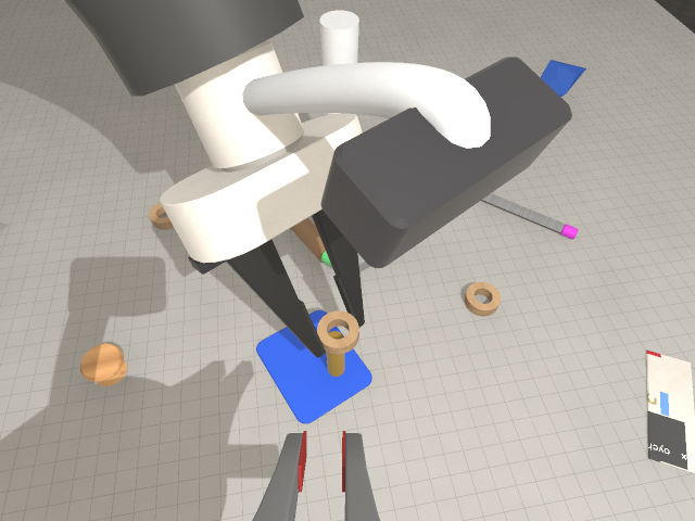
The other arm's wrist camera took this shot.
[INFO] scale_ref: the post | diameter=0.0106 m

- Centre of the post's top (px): (334, 339)
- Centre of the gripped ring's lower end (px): (338, 335)
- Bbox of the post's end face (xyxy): [325, 331, 344, 348]
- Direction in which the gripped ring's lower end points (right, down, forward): [0.04, 0.59, 0.81]
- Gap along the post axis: 0.6 mm
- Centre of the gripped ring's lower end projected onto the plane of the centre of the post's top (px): (338, 336)
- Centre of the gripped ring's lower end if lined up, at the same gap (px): (334, 339)

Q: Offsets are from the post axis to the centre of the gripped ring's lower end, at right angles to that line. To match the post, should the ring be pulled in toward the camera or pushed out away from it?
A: Pulled in

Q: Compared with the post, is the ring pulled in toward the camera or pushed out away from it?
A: Pushed out

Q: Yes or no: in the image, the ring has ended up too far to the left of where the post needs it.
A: No

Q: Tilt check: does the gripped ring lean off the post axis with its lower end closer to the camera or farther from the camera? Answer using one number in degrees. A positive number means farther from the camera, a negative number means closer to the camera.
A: 0.8
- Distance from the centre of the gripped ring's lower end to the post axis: 3.1 mm
